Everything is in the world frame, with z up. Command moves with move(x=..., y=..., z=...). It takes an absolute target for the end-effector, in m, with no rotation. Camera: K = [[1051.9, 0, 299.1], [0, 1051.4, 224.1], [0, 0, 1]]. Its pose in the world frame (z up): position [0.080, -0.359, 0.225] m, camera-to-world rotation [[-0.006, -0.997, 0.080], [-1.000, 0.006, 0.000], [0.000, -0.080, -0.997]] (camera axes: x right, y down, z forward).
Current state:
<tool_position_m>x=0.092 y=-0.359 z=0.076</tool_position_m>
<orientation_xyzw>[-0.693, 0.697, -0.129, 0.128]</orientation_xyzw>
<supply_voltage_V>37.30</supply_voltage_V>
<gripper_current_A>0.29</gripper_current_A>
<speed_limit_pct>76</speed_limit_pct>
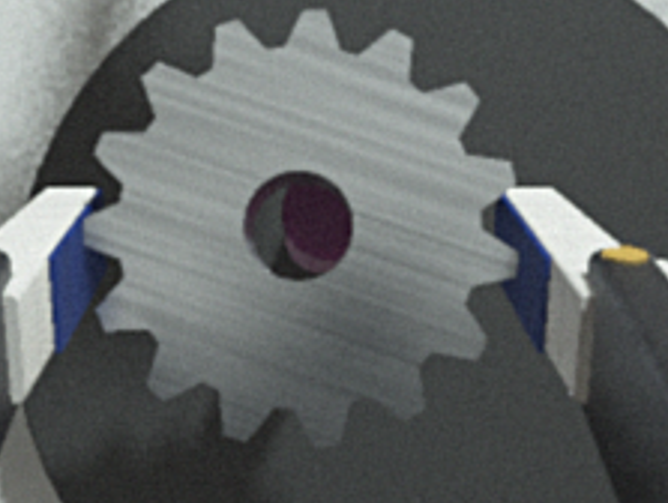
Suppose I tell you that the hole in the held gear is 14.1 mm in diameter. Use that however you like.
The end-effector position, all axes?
x=0.092 y=-0.359 z=0.076
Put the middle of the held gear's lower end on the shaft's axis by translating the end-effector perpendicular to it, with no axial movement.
move(x=0.095, y=-0.363, z=0.076)
